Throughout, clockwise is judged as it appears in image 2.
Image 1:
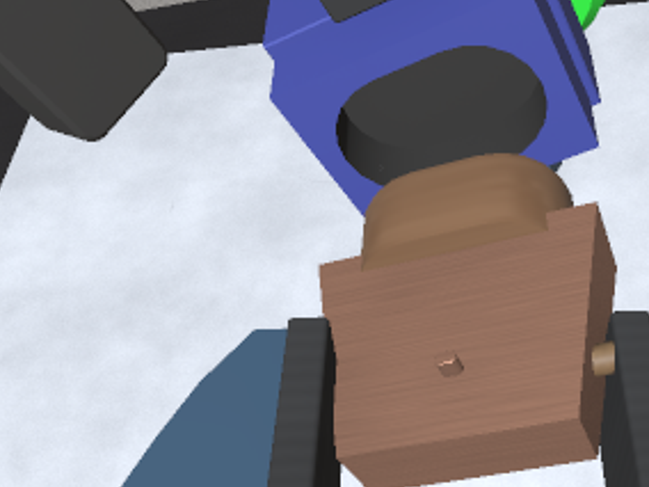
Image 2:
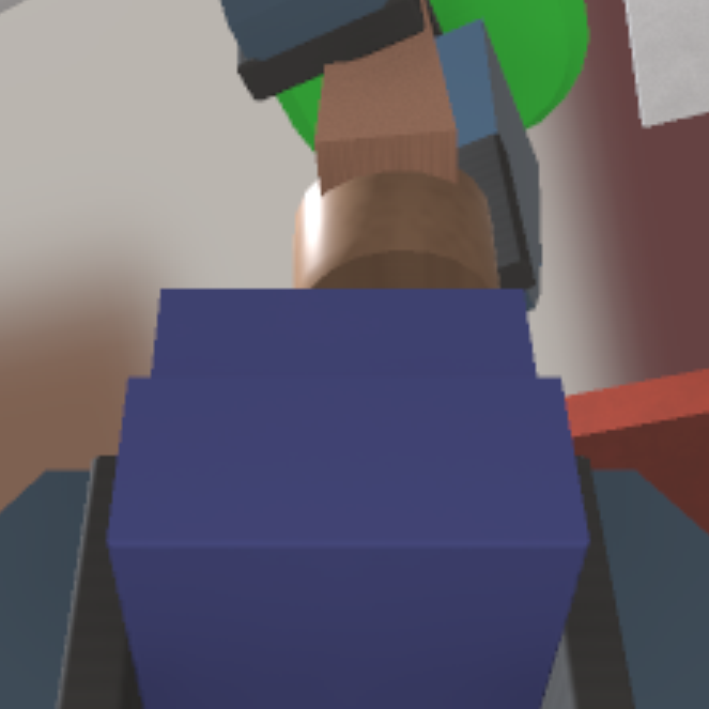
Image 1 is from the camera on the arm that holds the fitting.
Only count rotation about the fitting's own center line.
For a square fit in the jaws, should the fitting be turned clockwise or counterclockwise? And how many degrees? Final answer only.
Counterclockwise, 19°
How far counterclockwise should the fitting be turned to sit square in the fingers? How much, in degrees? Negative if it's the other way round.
19
